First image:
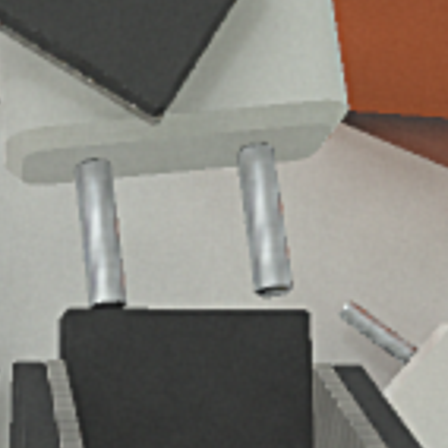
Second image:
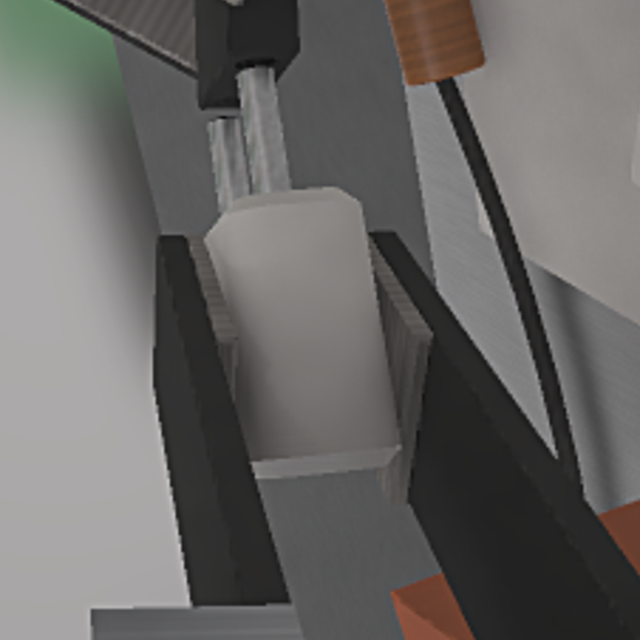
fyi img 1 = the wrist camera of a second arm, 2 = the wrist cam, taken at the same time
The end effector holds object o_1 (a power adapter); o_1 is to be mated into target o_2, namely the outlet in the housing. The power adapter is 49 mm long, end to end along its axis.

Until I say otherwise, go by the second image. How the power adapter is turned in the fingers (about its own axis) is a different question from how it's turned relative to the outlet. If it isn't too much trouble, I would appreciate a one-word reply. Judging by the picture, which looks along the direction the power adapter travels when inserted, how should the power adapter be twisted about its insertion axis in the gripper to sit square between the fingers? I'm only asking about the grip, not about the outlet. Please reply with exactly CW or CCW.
CCW
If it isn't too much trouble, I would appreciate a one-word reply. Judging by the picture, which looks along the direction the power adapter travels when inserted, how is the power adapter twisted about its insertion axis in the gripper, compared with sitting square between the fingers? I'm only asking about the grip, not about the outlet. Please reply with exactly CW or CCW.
CW
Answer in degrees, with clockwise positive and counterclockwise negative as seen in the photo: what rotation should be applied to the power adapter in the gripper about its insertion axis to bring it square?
-3°
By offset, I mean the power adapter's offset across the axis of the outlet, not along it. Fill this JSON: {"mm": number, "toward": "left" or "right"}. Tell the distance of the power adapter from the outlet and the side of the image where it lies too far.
{"mm": 0.9, "toward": "left"}
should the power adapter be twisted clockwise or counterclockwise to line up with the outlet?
counterclockwise
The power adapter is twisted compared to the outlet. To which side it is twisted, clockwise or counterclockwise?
Clockwise
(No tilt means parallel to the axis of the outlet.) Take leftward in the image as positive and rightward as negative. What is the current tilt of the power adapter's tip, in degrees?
6°
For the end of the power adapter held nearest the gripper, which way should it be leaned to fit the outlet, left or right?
left
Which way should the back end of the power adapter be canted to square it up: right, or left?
It should be canted left.
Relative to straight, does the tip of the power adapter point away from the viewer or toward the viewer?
away
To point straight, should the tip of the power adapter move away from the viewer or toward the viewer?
toward
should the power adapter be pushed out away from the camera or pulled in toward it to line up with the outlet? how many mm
pulled in toward the camera, 0.9 mm
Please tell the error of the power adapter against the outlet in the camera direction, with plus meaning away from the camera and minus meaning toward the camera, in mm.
+0.9 mm
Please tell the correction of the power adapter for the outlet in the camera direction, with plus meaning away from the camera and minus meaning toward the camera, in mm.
-0.9 mm
